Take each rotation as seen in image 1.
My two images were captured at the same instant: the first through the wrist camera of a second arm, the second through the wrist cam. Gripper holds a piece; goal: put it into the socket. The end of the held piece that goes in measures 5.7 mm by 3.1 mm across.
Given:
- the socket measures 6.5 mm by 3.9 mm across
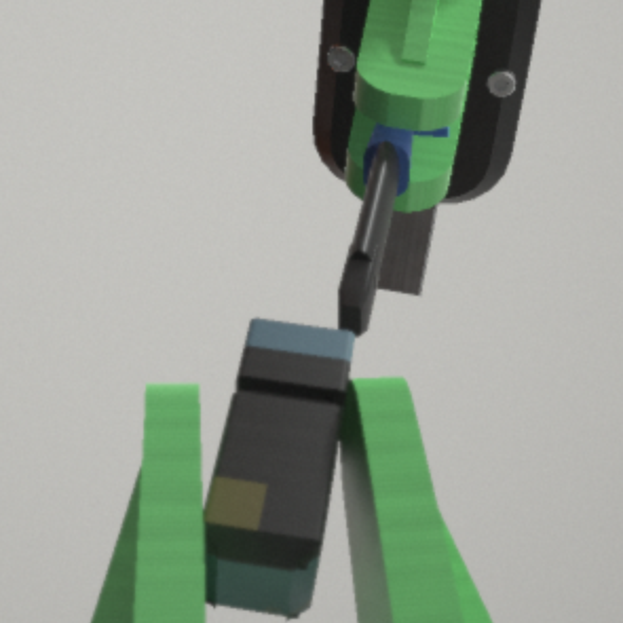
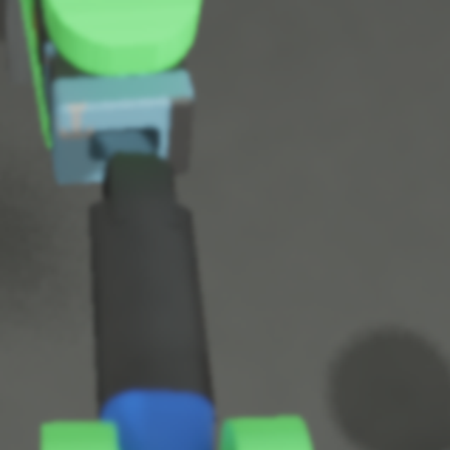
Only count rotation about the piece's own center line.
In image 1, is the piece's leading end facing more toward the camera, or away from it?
toward
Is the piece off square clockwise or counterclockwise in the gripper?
counterclockwise
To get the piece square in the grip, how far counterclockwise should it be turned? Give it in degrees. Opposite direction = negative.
-6
